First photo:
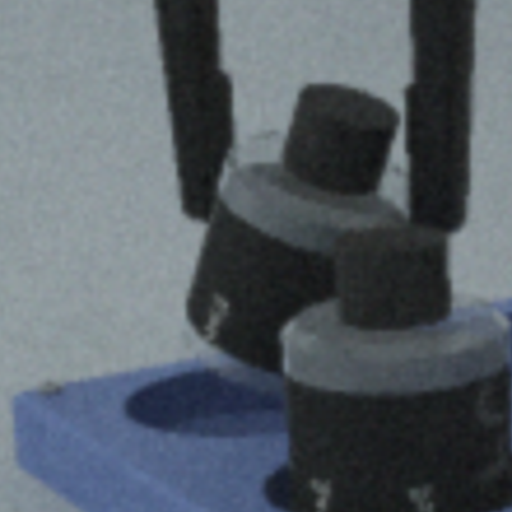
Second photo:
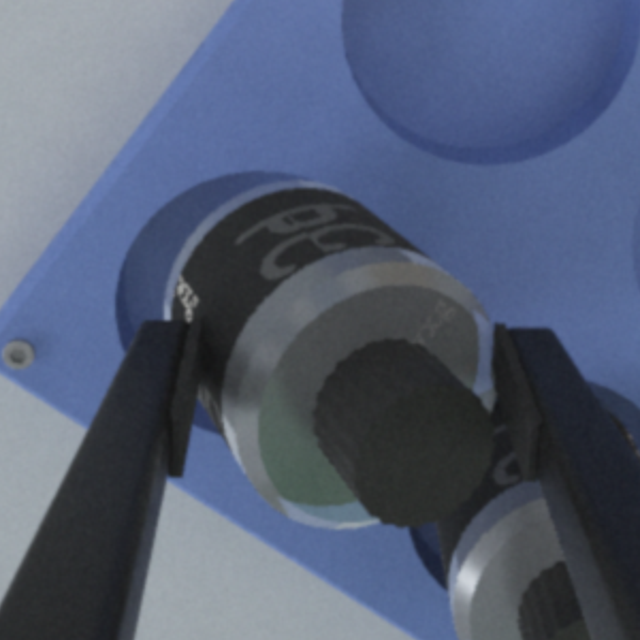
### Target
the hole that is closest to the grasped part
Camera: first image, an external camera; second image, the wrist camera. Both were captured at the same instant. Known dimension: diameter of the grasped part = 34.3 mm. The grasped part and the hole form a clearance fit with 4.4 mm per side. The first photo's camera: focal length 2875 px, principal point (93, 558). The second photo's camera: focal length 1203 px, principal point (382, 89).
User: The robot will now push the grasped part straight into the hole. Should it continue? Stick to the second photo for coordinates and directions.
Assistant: No. Tilt the grasped part's back end 21° left, pivoting on its leading end. Shift the grasped part 5.7 mm away from the camera. Then slide it straight in.
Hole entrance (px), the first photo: (248, 398)
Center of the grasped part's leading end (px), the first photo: (274, 357)
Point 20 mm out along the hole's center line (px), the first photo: (241, 285)
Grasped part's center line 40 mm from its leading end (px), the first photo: (337, 147)
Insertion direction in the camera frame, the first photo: [0.08, 0.94, 0.34]
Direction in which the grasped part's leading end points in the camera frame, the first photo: [-0.23, 0.83, 0.50]
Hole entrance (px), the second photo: (261, 309)
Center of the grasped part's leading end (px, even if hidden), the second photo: (277, 290)
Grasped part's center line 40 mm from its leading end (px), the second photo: (396, 423)
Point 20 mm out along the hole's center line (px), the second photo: (256, 371)
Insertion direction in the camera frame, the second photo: [-0.06, -0.23, 0.97]
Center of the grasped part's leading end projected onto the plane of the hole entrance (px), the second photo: (278, 274)
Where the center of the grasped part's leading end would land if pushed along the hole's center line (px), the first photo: (276, 390)
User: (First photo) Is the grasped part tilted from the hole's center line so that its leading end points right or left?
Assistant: Left
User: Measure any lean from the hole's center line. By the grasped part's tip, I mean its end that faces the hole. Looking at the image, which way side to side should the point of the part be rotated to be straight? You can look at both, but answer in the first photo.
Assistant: Right
